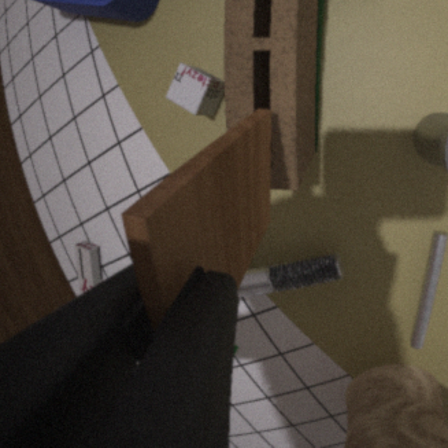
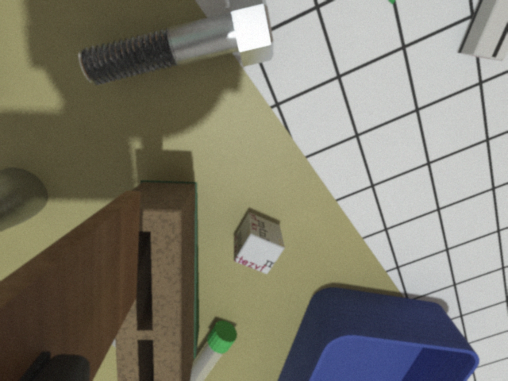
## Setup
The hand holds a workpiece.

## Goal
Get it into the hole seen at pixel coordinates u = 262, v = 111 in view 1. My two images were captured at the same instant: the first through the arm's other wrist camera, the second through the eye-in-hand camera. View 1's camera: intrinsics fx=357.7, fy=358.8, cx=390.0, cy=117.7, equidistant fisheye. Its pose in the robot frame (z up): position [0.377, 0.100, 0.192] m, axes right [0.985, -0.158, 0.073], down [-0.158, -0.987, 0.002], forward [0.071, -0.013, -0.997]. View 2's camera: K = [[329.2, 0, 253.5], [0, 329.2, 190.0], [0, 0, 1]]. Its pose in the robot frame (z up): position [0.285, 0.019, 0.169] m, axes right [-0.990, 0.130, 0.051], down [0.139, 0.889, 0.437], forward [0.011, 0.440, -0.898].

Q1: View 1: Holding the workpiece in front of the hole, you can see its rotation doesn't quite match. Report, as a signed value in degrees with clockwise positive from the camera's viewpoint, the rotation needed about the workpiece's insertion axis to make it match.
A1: -4 degrees
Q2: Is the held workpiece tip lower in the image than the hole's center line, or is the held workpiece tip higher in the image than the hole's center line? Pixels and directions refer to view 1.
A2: lower
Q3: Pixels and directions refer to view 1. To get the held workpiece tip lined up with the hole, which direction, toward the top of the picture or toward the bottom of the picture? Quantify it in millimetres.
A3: up, 20 mm
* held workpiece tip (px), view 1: (264, 167)
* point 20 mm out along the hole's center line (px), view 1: (245, 124)
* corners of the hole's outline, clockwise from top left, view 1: (252, 50), (270, 50), (272, 169), (256, 168)
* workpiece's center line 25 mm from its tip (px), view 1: (243, 195)
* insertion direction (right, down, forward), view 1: [-0.06, -0.23, 0.97]
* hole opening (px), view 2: (143, 282)
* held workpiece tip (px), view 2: (131, 246)
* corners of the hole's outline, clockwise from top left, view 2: (133, 230), (150, 231), (153, 330), (137, 330)
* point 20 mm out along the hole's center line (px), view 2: (129, 309)
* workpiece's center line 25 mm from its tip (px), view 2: (108, 277)
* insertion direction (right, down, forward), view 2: [-0.06, -0.23, 0.97]
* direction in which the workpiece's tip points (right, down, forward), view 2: [-0.06, -0.23, 0.97]
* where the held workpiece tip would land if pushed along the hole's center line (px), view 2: (137, 239)
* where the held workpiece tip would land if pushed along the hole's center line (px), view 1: (269, 160)
